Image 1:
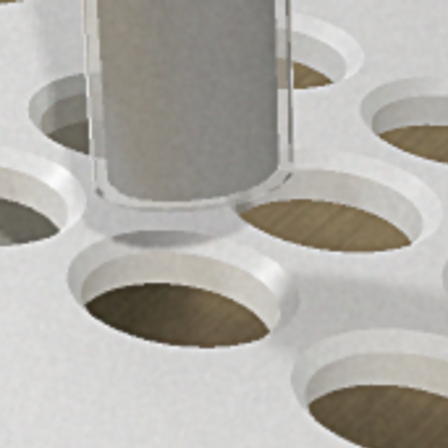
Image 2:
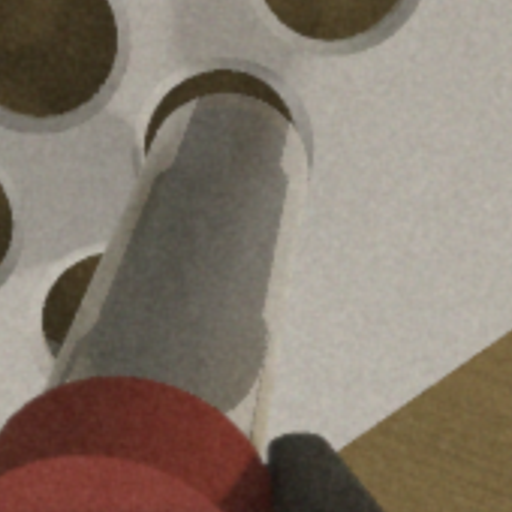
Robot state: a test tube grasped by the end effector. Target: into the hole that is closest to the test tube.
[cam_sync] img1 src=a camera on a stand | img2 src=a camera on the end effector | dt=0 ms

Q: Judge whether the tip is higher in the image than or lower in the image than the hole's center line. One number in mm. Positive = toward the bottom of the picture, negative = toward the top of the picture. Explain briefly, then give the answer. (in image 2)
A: Tip at [228, 168], hole at [222, 150]
Gap along the axis ≈ 13.6 mm
Pushed straight in, it lands at [221, 156]
Its miss has a component of 6.1 px toward the bottom of the picture
Scale that way ≈ 6.48 px/mm
Offset = 6.1 / 6.48 = 0.9 mm
Answer: 0.9
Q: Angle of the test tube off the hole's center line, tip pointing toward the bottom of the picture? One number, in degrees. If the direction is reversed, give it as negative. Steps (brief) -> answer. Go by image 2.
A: Tip at [228, 168]
50 mm back along its center line: [184, 315]
If it were straight, that would be at [259, 229]
The difference has a component of 89.7 px toward the bottom of the picture
At about 8.44 px/mm, that's 89.7 / 8.44 = 10.6 mm
Its tail end leans asin(10.6 / 50) = 12° that way, so its tip points toward the top of the picture
Answer: -12
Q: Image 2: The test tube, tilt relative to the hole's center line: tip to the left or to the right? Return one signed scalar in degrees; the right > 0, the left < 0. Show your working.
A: Tip at [228, 168]
50 mm back along its center line: [184, 315]
If it were straight, that would be at [259, 229]
The difference has a component of 71.9 px to the left
At about 8.59 px/mm, that's 71.9 / 8.59 = 8.4 mm
Its tail end leans asin(8.4 / 50) = 10° that way, so its tip points to the right
Answer: 10
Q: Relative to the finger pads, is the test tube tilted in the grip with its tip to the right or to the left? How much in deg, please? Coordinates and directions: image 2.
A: 10° right
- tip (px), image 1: [192, 185]
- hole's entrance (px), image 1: [182, 286]
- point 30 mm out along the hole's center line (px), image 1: [224, 57]
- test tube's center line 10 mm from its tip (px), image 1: [189, 101]
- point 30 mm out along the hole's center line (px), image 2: [237, 178]
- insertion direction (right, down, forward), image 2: [0.00, -0.29, 0.96]
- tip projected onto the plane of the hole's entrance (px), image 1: [174, 285]
